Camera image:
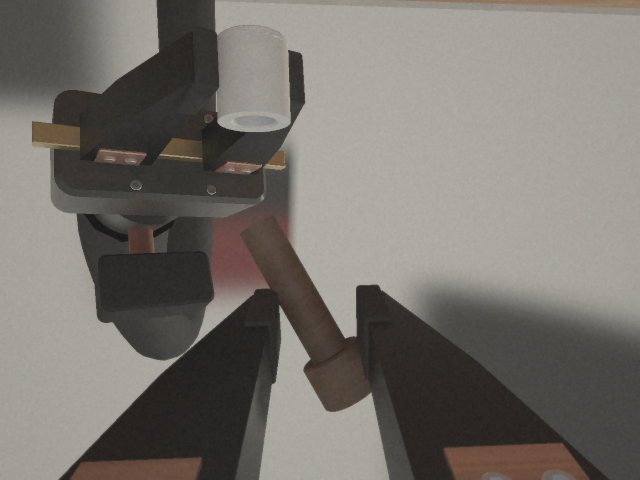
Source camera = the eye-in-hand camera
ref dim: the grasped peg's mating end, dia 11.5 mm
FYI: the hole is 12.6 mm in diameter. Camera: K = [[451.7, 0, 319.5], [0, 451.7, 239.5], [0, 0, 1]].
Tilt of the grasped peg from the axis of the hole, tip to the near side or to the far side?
far side
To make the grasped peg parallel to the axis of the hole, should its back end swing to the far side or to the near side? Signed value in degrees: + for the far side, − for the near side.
+5
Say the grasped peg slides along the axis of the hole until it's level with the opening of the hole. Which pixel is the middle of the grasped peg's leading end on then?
(253, 120)
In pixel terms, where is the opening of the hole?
(254, 122)
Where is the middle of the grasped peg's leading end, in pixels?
(257, 225)
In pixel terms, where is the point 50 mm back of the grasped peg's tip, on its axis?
(343, 376)
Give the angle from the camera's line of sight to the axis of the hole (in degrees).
74 degrees
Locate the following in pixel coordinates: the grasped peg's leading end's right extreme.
(274, 215)
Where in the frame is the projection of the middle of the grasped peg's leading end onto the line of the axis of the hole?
(257, 225)
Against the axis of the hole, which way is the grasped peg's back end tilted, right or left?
right
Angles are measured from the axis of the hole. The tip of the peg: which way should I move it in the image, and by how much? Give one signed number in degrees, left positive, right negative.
-28°
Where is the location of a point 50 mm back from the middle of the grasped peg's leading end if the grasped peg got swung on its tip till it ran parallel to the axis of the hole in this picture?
(262, 399)
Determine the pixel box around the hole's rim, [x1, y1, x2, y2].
[232, 116, 275, 128]
